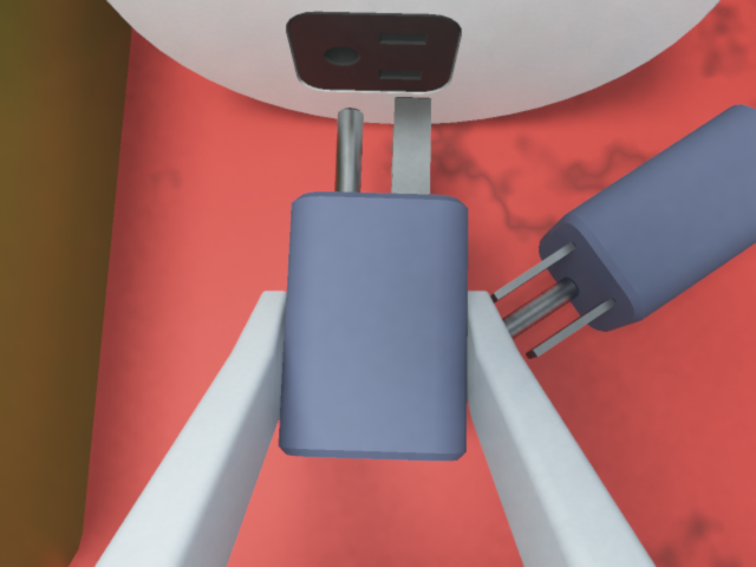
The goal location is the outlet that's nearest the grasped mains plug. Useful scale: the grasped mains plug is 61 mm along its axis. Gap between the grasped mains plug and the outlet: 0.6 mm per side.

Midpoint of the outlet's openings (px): (373, 57)
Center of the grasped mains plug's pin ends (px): (382, 113)
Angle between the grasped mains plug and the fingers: 52 degrees
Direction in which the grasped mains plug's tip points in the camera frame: [0.03, -0.99, 0.16]
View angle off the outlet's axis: 61 degrees
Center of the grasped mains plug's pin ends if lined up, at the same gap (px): (372, 110)
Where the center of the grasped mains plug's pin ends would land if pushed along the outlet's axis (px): (384, 60)
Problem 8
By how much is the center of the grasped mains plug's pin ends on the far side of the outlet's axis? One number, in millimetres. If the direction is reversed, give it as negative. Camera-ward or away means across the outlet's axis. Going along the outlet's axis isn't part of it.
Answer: 1
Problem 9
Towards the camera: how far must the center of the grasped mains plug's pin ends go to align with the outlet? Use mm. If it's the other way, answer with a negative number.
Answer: 1
